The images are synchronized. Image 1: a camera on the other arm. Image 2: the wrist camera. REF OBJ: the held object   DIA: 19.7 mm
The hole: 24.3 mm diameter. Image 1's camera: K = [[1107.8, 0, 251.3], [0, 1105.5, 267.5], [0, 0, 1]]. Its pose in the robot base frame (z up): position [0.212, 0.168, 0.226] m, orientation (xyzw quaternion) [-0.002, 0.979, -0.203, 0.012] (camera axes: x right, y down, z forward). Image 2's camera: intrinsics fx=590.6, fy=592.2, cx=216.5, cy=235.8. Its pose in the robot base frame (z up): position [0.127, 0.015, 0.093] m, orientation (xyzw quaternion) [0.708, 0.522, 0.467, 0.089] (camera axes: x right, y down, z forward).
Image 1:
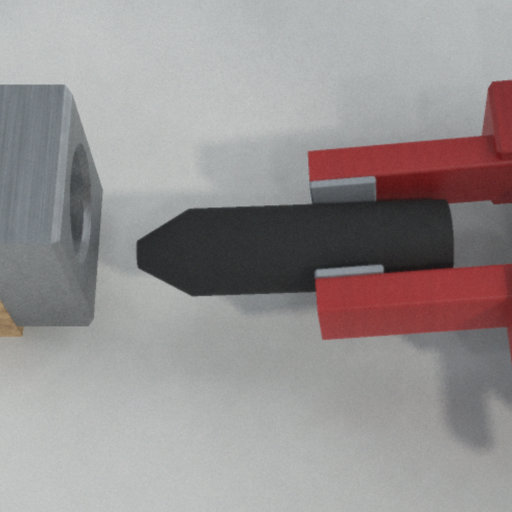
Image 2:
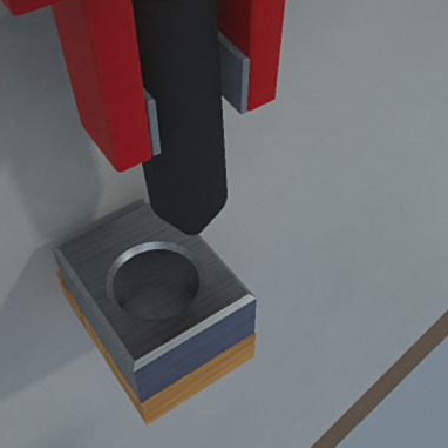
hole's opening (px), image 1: [81, 203]
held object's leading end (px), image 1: [137, 254]
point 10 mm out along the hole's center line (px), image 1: [124, 203]
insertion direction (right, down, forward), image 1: [-1.00, 0.00, 0.03]
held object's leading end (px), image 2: [192, 226]
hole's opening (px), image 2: [155, 279]
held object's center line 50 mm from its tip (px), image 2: [171, 64]
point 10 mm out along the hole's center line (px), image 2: [151, 256]
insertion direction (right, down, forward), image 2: [0.02, 0.66, 0.75]
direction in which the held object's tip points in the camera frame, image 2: [0.06, 0.64, 0.77]
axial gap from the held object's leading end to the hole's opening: 14 mm
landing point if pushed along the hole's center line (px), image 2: [195, 258]
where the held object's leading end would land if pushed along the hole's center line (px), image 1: [76, 254]
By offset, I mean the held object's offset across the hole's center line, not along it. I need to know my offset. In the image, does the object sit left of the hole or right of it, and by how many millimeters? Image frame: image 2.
Right of it, 12 mm
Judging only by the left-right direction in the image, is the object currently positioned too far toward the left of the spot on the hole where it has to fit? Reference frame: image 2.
No
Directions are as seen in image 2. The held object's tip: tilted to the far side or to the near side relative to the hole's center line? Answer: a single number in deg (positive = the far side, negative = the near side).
0.8
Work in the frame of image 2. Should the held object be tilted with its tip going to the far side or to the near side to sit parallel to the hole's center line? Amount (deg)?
near side, 0.8°
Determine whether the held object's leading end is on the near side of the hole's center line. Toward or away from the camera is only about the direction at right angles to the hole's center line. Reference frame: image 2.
no
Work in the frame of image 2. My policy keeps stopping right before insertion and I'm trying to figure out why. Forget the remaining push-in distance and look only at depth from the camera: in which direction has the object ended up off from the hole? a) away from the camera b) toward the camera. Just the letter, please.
a
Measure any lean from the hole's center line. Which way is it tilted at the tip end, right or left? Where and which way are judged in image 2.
right
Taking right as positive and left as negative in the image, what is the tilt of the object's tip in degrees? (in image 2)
2.2°
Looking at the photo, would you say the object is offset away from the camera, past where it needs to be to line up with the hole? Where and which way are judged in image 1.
No
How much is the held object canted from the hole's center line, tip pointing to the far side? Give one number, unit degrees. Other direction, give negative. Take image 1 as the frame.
-1.3
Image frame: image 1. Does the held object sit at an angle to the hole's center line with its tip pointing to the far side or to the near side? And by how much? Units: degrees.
near side, 1.3°
